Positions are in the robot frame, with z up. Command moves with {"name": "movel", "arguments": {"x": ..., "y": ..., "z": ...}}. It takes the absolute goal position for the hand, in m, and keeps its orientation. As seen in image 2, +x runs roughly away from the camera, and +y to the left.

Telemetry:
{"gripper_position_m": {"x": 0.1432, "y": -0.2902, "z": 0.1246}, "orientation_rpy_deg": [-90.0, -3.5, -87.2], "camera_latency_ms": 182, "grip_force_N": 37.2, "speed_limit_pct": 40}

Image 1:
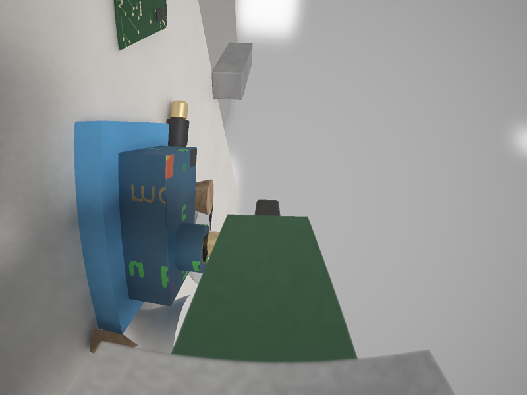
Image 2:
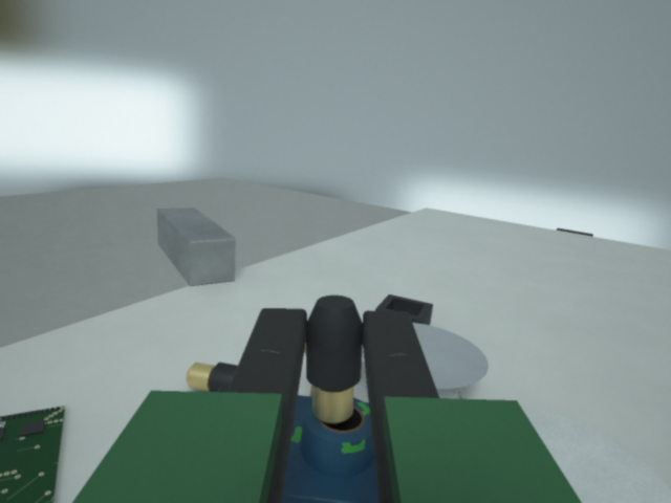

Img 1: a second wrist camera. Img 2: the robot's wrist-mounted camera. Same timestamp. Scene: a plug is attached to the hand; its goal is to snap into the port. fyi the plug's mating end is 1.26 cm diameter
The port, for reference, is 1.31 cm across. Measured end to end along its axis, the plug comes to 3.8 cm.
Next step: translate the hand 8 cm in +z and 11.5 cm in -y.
{"name": "movel", "arguments": {"x": 0.1432, "y": -0.4052, "z": 0.2046}}
